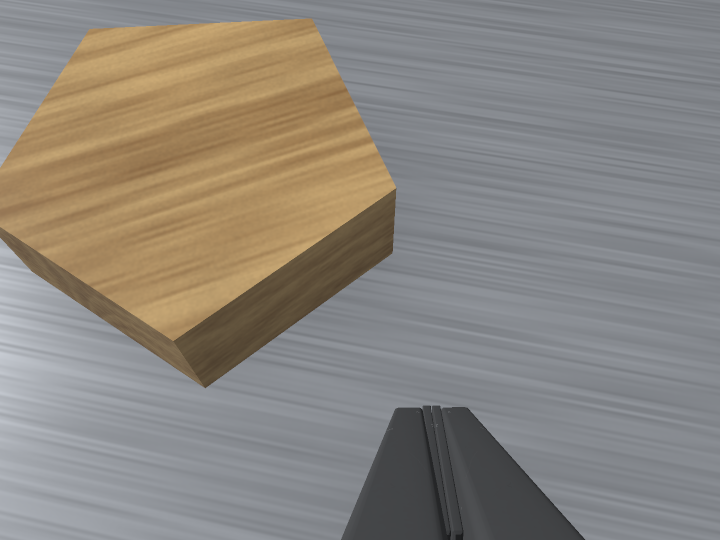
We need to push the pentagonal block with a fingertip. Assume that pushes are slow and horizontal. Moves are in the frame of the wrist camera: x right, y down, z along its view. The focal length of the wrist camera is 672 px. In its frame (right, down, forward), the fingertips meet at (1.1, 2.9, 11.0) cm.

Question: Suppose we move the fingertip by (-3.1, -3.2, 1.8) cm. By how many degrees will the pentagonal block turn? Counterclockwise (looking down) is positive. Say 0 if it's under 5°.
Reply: 0

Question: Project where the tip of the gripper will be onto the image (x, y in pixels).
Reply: (258, 252)
